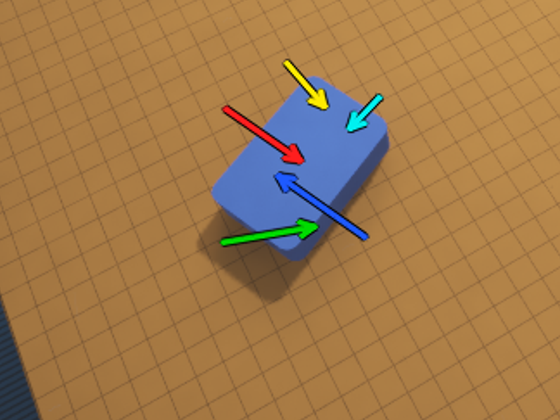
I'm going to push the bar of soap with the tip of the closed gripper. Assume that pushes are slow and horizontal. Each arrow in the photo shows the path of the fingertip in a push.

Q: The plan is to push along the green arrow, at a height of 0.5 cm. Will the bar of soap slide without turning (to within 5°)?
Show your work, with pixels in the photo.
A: The push goes from (223, 242) to (314, 226).
In the photo, it goes mostly right.
The center of mass is at (304, 166). Projected to the push's height, it's at (307, 171).
The push's line passes below the center of mass.
Pushing right, below the center of mass, turns it counterclockwise.
Answer: No.
